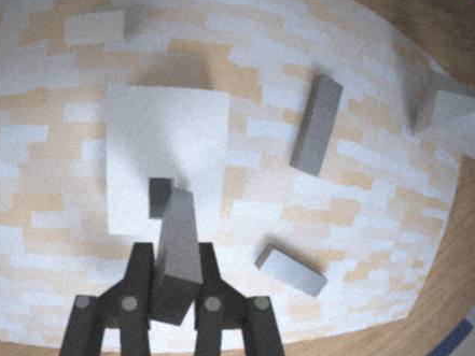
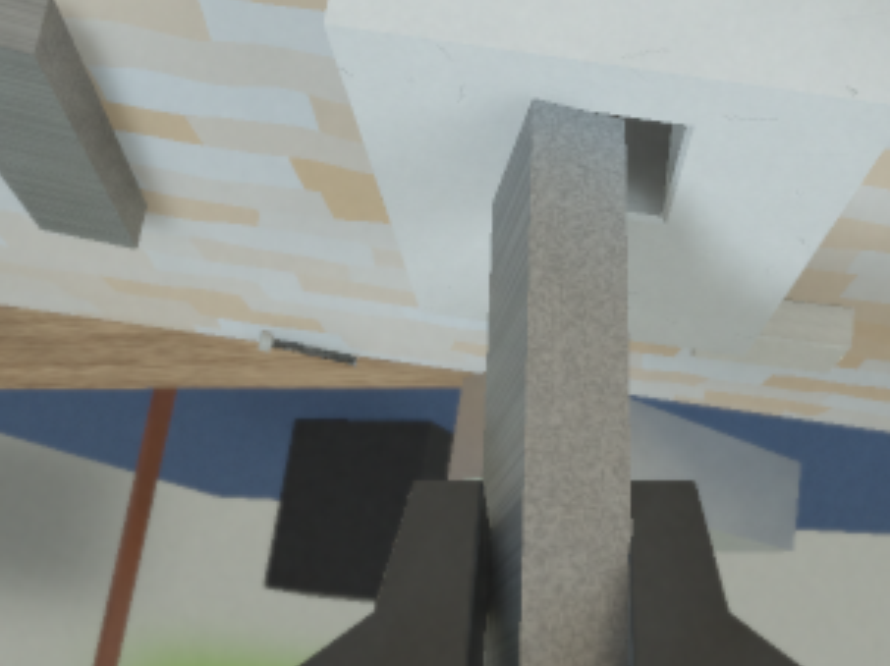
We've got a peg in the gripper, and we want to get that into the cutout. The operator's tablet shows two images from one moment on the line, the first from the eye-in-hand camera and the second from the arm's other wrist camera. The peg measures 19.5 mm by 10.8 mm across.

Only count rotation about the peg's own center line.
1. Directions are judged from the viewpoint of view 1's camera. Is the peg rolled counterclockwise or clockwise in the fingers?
clockwise
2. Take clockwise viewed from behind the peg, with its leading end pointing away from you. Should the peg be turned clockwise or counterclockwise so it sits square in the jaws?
counterclockwise
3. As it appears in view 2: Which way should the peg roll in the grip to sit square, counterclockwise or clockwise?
counterclockwise
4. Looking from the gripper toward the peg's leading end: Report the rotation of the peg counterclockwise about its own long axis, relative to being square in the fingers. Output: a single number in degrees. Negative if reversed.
-18
